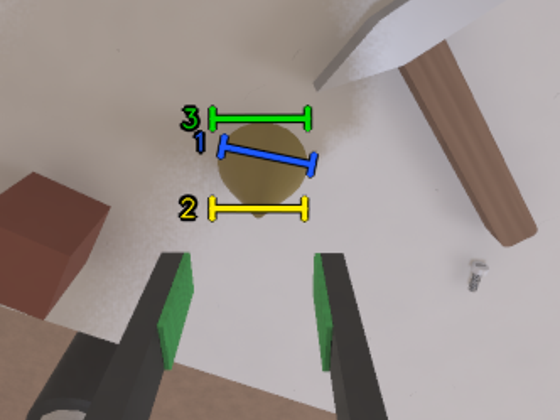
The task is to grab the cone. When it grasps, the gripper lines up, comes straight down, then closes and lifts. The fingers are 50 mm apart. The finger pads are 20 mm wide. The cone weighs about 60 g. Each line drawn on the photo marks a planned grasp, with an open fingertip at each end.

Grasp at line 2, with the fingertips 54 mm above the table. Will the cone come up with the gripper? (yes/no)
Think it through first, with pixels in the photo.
Open fingertips: (212, 208) and (304, 208)
Way in: clear.
The fingers overlap it by 8 mm from their tips.
Width at the pads: 11 mm
Once gripped, the pads press on it about 25° from head-on.
Weight: about 60 g
Center of mass: (261, 176), 0 mm horizontally from the middle of where it's gripped
The pads can hold that.
Answer: yes
